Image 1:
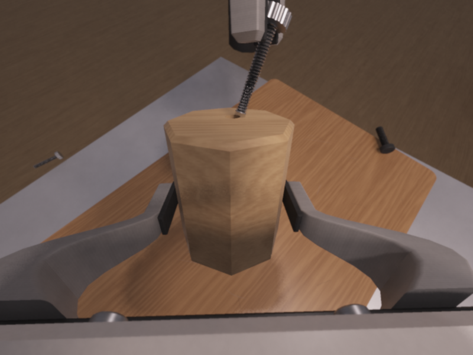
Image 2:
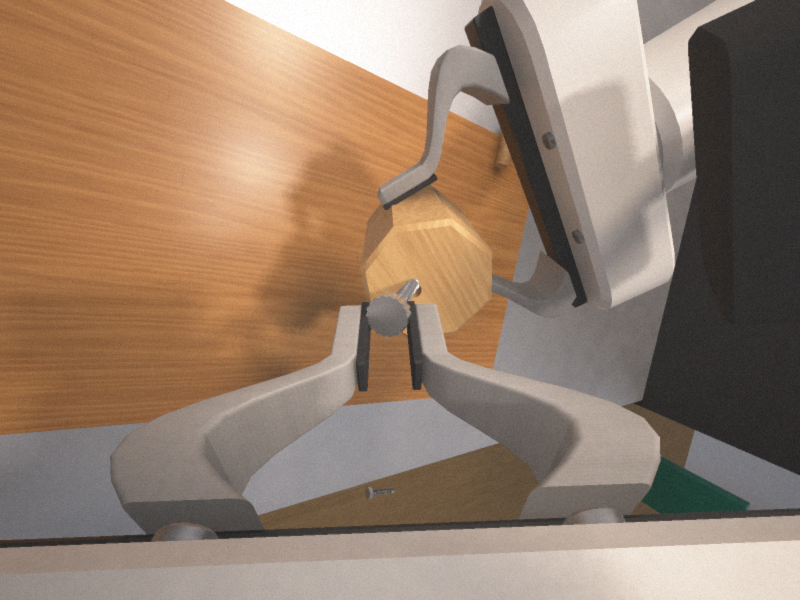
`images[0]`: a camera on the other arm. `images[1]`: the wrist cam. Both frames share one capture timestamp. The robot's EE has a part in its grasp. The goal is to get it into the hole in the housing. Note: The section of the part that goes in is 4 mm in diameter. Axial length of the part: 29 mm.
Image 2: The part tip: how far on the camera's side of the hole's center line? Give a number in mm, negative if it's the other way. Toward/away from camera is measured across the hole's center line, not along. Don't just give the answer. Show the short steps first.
Image 2: tip at [413, 284], hole at [413, 290]
Image 1: tip at [240, 112], hole at [232, 116]
Let g be the gap along the axis, d the offset away from image 2's camera, and s the offset to the right in image 2
s ≈ 0.4 mm
In image 2 it looks -1.8 mm out along the axis: 0.49 g + 0.87 d = -1.8
In image 1 it looks 1.2 mm out along the axis: 0.97 g + 0.08 d - 0.22 s = 1.2
Solving: g = 1.6 mm, d = -3.0 mm
=> 3.0
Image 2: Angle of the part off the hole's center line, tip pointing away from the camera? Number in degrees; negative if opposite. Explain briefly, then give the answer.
Tip at [413, 284]
20 mm back along its center line: [397, 304]
If it were straight, that would be at [419, 322]
The difference has a component of 18.5 px closer to the camera
At about 3.39 px/mm, that's 18.5 / 3.39 = 5.5 mm
Its rear end leans asin(5.5 / 20) = 16° that way, so its tip points farther from the camera
=> 16
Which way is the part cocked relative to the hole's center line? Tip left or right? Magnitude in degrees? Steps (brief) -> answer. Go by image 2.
Tip at [413, 284]
20 mm back along its center line: [397, 304]
If it were straight, that would be at [419, 322]
The difference has a component of 19.2 px left
At about 4.05 px/mm, that's 19.2 / 4.05 = 4.7 mm
Its rear end leans asin(4.7 / 20) = 14° that way, so its tip points right
=> 14° right
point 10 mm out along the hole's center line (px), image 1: [232, 85]
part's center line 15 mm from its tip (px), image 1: [257, 65]
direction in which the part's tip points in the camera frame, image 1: [-0.33, 0.87, 0.35]
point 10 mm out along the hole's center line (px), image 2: [415, 307]
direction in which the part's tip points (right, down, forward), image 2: [0.25, -0.26, 0.93]
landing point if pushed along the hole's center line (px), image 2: [413, 282]
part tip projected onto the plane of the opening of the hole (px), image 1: [240, 117]
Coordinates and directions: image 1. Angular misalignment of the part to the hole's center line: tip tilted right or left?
left
